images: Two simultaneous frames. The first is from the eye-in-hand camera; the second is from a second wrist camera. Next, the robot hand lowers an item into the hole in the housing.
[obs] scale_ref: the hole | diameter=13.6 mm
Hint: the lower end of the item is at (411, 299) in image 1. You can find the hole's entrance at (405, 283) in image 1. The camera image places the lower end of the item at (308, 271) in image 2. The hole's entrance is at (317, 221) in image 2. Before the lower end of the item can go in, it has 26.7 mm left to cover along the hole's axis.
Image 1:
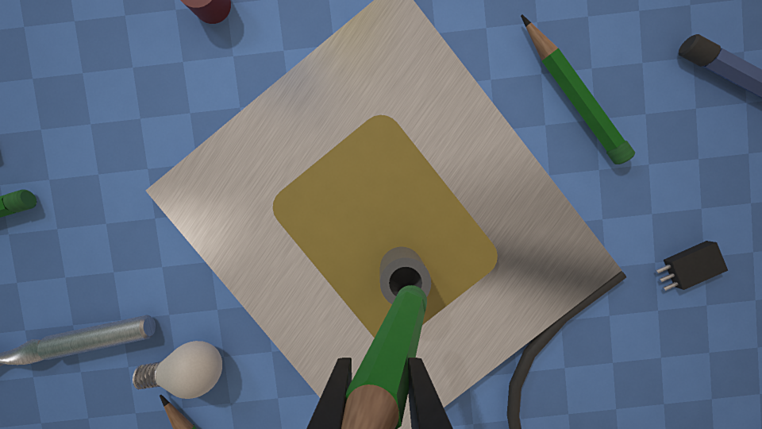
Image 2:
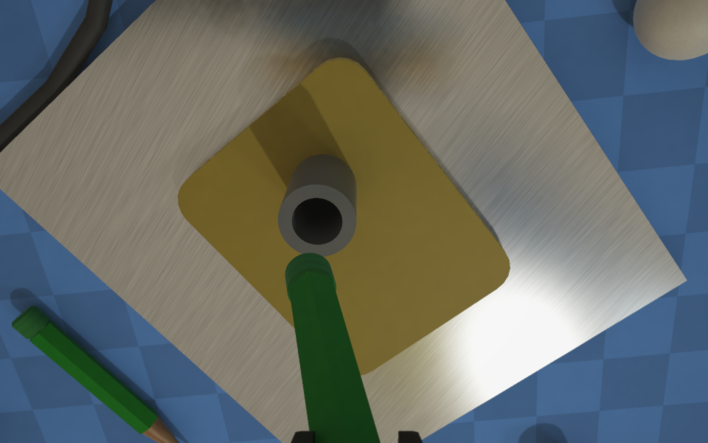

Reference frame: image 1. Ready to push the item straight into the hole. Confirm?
No. Swing the item's rear end 10.7° right, pivoting on its leading end. Then push it straight in.
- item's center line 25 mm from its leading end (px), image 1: (402, 325)
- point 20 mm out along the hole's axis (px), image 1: (409, 297)
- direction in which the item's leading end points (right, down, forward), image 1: [0.19, -0.05, 0.98]
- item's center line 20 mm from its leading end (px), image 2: (318, 321)
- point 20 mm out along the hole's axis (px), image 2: (311, 254)
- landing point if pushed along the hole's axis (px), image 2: (316, 225)
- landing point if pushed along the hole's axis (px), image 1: (406, 280)
